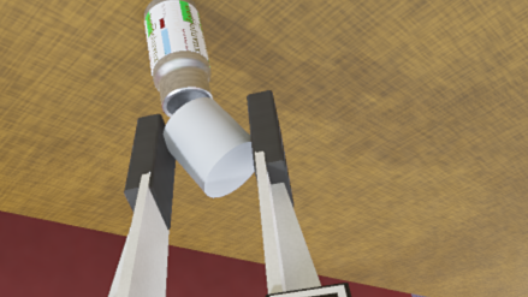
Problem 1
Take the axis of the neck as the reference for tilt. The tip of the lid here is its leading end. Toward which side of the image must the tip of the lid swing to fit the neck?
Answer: Right
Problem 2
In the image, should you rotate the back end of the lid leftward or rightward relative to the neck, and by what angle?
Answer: Leftward, 27°
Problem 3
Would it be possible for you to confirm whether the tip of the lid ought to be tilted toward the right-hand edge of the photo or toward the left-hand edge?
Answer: It ought to be tilted toward the right-hand edge.
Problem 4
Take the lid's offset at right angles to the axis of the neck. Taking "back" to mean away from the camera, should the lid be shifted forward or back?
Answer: forward
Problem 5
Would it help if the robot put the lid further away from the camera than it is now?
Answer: No
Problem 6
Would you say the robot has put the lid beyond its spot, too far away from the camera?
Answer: Yes
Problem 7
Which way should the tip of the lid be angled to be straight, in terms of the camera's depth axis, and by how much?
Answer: Toward the camera, 4°
